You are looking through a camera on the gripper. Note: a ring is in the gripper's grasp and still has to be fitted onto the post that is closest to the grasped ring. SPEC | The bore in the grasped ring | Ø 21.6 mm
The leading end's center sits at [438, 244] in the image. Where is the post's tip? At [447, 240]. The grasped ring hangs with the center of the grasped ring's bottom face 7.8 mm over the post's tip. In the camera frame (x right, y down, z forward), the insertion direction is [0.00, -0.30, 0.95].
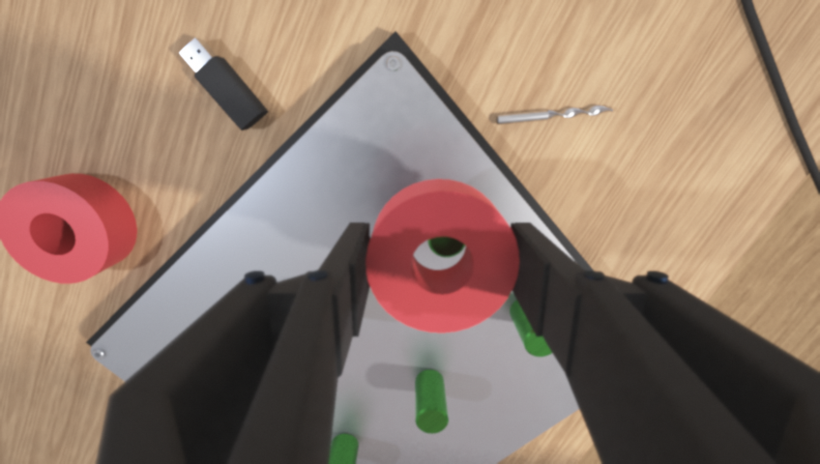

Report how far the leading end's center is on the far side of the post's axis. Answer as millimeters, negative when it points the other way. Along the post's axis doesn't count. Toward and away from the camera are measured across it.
-1.9
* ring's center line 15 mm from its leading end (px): [441, 258]
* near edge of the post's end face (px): [443, 224]
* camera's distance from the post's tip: 16.5 cm
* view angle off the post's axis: 20°
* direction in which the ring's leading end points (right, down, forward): [0.00, -0.30, 0.95]
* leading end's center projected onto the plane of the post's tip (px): [437, 238]
